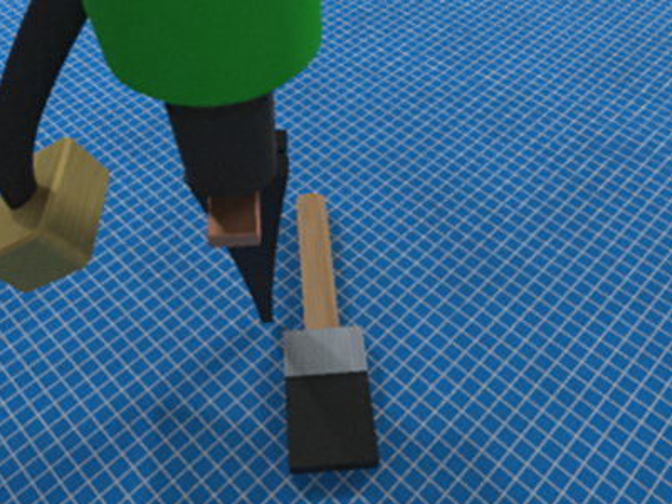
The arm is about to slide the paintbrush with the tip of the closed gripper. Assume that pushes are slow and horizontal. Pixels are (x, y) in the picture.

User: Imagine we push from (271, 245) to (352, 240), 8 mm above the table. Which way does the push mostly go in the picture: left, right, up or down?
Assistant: right

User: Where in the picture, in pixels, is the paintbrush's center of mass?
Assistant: (322, 336)

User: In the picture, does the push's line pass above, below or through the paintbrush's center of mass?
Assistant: Above it

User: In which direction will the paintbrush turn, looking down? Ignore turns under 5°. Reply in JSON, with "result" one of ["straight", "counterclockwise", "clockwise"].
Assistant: {"result": "clockwise"}
